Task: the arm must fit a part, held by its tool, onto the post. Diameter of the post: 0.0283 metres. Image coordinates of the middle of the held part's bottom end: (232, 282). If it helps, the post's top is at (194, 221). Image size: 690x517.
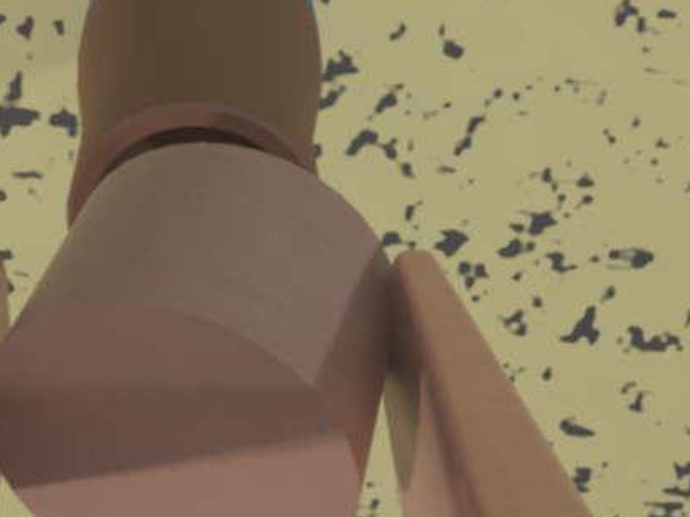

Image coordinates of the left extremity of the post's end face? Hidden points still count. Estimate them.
(71, 220)
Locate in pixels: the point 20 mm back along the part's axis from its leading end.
(174, 430)
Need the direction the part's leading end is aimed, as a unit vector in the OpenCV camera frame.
[0.27, -0.45, 0.85]
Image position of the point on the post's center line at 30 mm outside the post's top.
(189, 399)
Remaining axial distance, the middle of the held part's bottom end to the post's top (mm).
12 mm
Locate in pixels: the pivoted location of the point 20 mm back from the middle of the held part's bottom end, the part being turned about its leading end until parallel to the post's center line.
(235, 414)
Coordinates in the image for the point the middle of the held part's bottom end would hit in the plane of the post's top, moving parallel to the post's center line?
(231, 218)
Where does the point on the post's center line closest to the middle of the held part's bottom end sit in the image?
(192, 285)
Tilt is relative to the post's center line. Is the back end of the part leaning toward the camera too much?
No
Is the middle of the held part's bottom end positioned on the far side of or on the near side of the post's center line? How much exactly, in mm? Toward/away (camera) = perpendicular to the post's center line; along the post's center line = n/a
0 mm
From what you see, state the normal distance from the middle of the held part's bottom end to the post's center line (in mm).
4 mm
